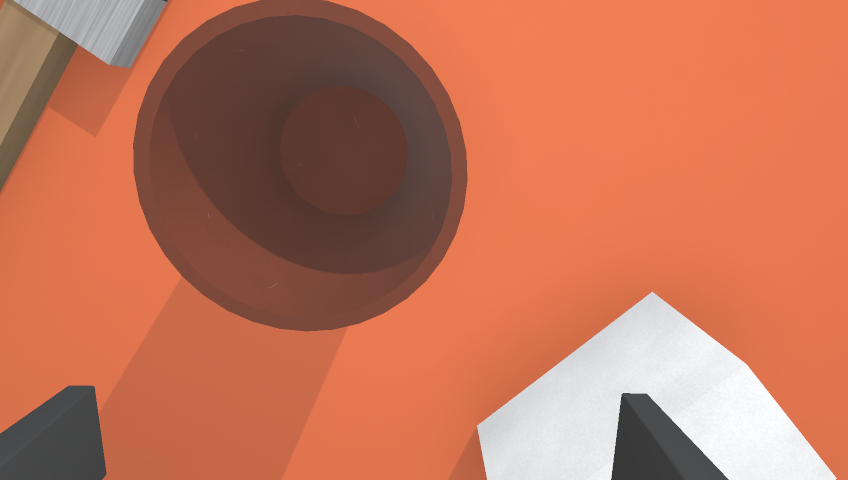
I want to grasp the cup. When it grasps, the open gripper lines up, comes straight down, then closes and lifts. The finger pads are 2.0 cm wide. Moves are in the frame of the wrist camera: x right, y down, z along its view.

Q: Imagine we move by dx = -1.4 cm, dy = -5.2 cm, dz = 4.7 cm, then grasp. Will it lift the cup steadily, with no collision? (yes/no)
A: yes

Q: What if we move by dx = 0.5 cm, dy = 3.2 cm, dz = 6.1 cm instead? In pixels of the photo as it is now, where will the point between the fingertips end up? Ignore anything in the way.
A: (399, 465)

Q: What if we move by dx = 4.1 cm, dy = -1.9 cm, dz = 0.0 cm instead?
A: (571, 336)

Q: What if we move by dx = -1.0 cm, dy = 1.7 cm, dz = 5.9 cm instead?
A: (350, 420)
